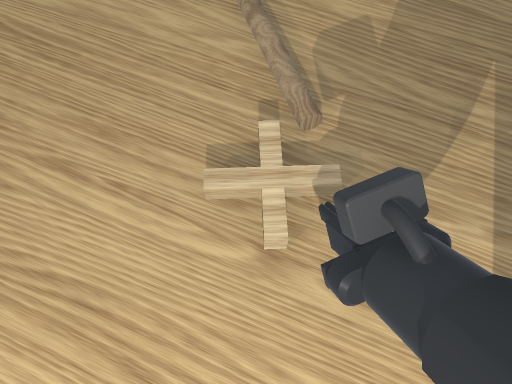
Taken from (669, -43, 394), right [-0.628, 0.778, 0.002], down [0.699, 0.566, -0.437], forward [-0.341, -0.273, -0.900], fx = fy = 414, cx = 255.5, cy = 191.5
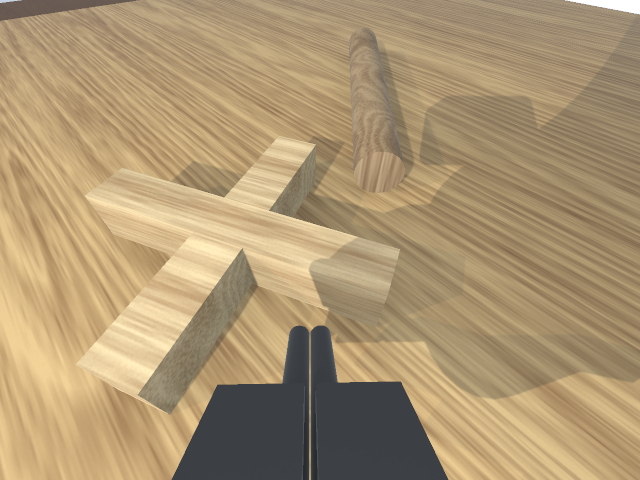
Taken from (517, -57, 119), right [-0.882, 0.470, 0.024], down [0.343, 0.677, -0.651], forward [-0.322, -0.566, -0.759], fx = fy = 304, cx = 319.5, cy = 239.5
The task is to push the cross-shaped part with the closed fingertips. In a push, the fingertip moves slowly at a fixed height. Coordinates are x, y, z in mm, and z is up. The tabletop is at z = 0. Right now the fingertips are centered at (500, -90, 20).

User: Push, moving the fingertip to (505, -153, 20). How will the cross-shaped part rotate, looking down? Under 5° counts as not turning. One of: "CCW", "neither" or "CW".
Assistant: neither
